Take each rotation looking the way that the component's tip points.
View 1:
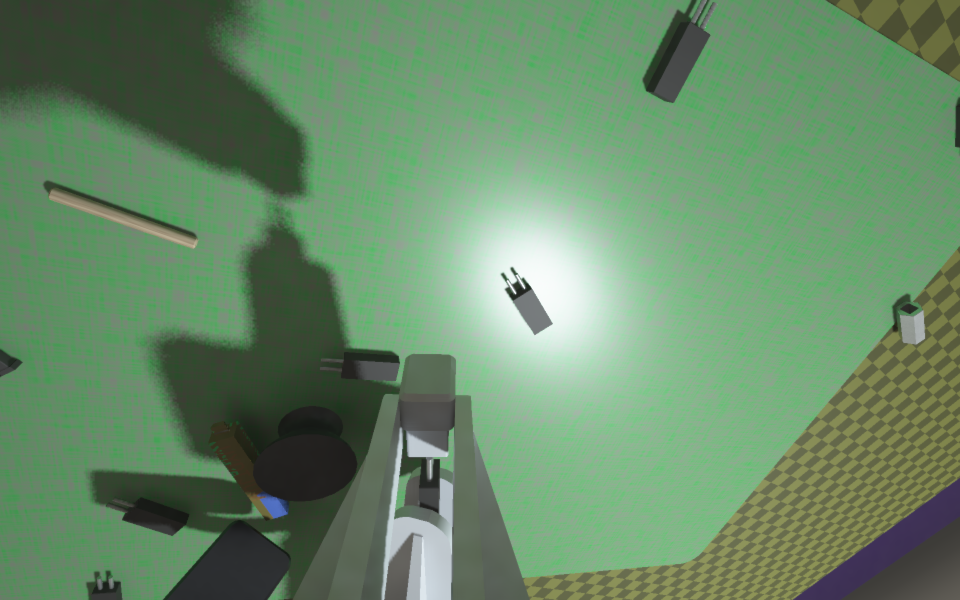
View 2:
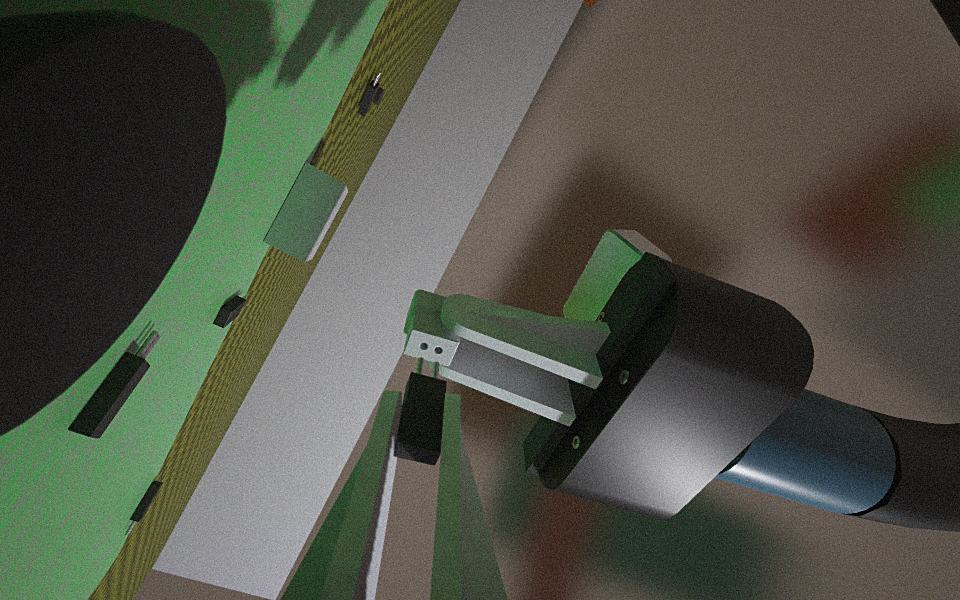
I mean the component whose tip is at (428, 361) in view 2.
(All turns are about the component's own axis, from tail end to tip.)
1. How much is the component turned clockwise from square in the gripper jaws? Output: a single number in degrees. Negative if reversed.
+15
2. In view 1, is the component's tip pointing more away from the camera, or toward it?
Toward
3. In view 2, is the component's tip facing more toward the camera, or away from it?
Away
